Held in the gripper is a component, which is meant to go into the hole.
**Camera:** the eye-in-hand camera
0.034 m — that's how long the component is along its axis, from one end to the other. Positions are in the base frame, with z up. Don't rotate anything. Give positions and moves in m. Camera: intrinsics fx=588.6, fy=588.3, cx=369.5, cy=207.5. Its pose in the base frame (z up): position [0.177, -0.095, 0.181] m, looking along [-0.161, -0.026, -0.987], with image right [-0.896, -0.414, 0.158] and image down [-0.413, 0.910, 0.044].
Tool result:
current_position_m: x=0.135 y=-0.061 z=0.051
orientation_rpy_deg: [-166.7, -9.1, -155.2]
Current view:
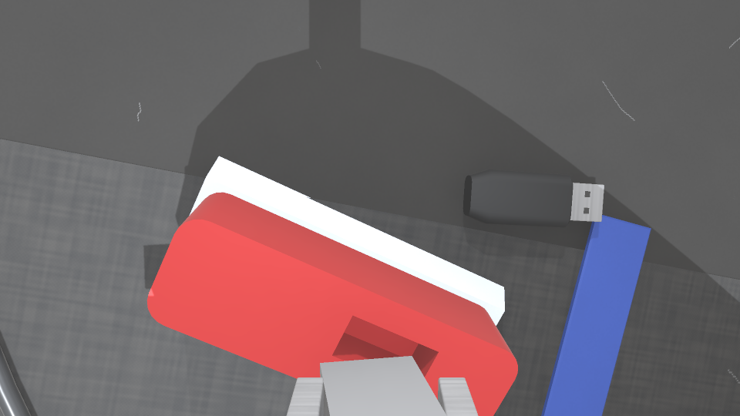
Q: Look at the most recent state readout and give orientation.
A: [-166.7, -9.1, -155.2]
